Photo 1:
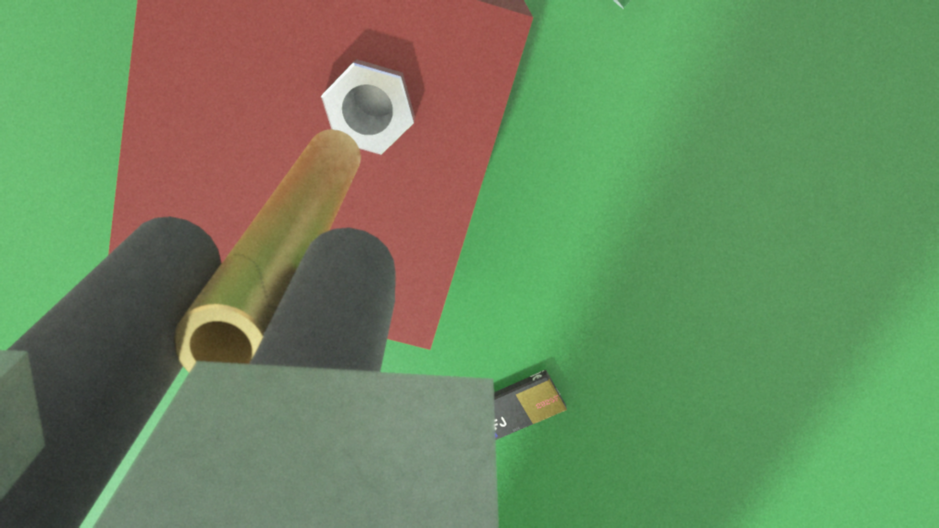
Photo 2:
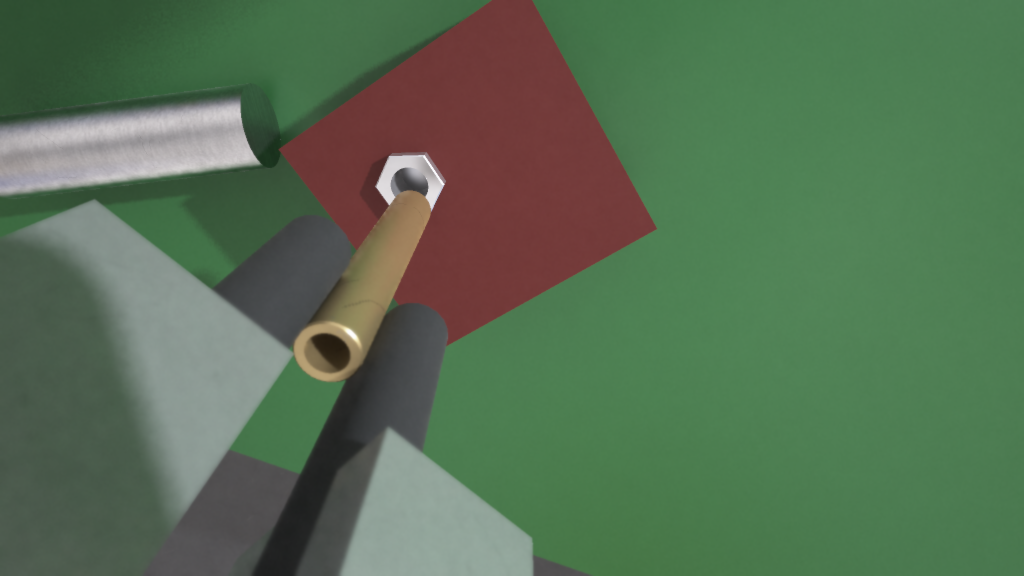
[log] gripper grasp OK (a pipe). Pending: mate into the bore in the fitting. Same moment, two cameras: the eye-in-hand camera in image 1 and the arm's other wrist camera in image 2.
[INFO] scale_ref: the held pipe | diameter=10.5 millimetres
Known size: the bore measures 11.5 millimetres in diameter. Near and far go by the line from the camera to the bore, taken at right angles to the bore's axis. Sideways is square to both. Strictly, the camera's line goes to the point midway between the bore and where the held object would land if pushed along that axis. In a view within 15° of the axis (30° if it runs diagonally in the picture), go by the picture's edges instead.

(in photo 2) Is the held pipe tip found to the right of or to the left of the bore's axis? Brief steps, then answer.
Tip at (411, 209), bore at (409, 186)
Gap along the axis ≈ 25.4 mm
Pushed straight in, it lands at (424, 186)
Its miss has a component of 15.5 px to the right
Scale that way ≈ 3.27 px/mm
Offset = 15.5 / 3.27 = 4.7 mm
Answer: right
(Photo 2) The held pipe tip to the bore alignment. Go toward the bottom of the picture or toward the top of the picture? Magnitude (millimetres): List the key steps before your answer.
Tip at (411, 209), bore at (409, 186)
Gap along the axis ≈ 25.4 mm
Pushed straight in, it lands at (424, 186)
Its miss has a component of 0.1 px toward the bottom of the picture
Scale that way ≈ 3.23 px/mm
Offset = 0.1 / 3.23 = 0.0 mm
Answer: 0.0 mm
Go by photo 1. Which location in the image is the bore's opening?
(367, 110)
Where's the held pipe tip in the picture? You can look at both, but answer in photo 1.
(334, 155)
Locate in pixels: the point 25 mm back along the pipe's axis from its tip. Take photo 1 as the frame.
(309, 197)
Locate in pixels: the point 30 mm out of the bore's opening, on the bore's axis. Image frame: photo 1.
(347, 146)
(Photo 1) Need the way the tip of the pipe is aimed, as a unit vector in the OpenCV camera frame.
[0.01, -0.40, 0.91]
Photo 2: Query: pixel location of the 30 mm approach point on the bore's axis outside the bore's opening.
(390, 214)
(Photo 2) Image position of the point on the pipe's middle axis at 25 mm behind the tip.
(393, 240)
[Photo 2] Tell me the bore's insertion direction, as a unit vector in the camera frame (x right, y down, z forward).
[0.01, -0.40, 0.91]
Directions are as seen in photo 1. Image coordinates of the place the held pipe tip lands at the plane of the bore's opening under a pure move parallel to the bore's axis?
(352, 124)
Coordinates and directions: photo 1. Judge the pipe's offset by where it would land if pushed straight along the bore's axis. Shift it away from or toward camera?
Toward
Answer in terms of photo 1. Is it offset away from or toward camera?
Away
